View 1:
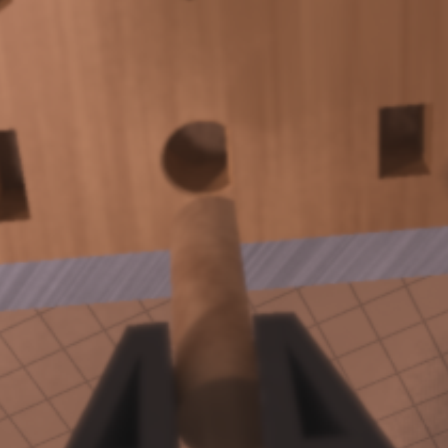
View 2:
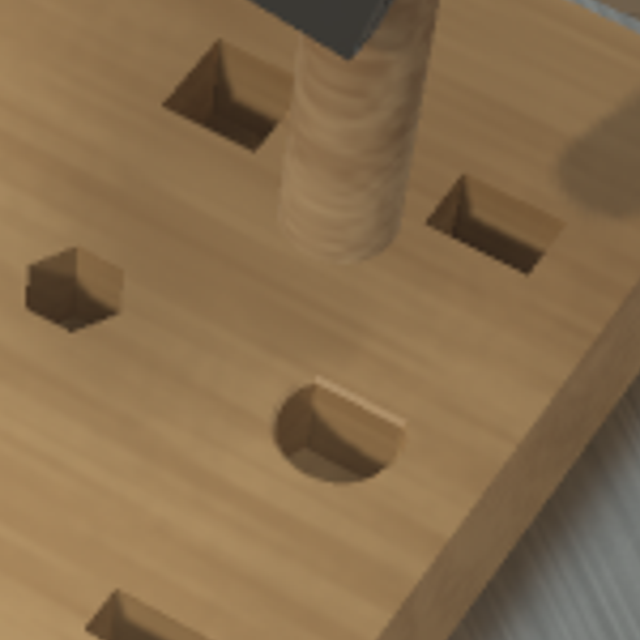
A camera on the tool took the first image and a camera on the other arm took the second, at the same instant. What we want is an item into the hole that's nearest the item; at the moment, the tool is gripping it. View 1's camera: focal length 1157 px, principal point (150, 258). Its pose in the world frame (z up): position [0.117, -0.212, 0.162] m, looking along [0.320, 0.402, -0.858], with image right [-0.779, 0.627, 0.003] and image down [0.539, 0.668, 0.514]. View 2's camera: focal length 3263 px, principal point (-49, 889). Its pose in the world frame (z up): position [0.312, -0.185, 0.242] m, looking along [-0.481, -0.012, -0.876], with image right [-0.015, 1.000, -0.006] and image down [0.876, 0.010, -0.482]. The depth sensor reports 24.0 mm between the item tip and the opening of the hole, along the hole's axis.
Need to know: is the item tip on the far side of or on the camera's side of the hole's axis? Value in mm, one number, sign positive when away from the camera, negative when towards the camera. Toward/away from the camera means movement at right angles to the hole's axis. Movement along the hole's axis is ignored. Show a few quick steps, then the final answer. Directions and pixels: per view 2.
View 2: leading end at (339, 215), hole at (339, 427)
View 1: leading end at (212, 233), hole at (203, 159)
Let g be the gap along the axis, d the offset away from view 2's camera, and s the offset to the right in view 2
s ≈ -2.5 mm
In view 2 it looks 15.5 mm out along the axis: 0.61 g + 0.8 d + 0.01 s = 15.5
In view 1 it looks 8.1 mm out along the axis: 0.44 g - 0.35 d + 0.83 s = 8.1
Solving: g = 24.0 mm, d = 1.1 mm
Final answer: 1.1
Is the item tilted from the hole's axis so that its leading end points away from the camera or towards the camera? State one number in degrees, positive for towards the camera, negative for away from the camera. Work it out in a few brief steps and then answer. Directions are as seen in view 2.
Leading end at (339, 215)
10 mm back along its center line: (353, 123)
If it were straight, that would be at (353, 123)
The difference has a component of 0.0 px away from the camera
At about 10.58 px/mm, that's 0.0 / 10.58 = 0.0 mm
Its back end leans asin(0.0 / 10) = 0° that way
Final answer: 0
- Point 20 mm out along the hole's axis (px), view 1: (211, 237)
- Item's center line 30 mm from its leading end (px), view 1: (228, 406)
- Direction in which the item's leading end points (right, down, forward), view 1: [0.00, -0.51, 0.86]
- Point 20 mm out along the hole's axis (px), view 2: (365, 267)
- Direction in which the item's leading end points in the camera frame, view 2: [0.01, 0.48, 0.88]
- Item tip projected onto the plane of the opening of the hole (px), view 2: (310, 411)
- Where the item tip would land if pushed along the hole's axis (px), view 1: (202, 139)
